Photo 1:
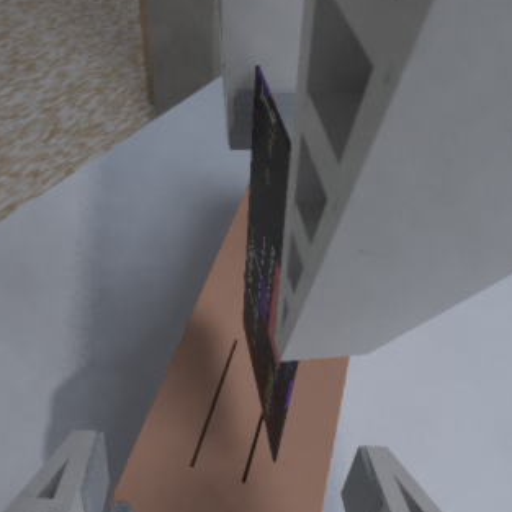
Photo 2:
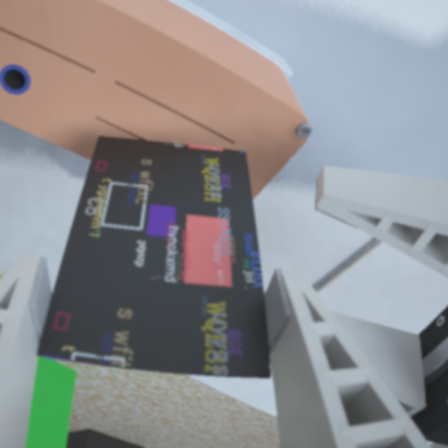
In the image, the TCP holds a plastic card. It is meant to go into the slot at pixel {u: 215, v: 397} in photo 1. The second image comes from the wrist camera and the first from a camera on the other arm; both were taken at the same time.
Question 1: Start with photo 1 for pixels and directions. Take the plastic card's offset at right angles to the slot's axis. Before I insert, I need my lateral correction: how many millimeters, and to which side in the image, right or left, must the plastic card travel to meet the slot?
13.6 mm, left
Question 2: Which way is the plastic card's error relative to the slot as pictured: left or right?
Right
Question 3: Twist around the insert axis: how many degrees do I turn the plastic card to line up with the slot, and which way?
25°, clockwise
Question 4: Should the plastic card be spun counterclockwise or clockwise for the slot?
Clockwise
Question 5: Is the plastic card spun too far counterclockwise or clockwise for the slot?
Counterclockwise
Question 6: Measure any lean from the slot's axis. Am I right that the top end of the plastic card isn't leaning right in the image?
Yes
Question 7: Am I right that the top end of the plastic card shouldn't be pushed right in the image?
No
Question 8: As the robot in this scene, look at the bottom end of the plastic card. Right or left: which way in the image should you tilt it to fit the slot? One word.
left
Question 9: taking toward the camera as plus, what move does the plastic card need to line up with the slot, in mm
-2.4 mm
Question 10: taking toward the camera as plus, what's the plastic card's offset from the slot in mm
+2.4 mm
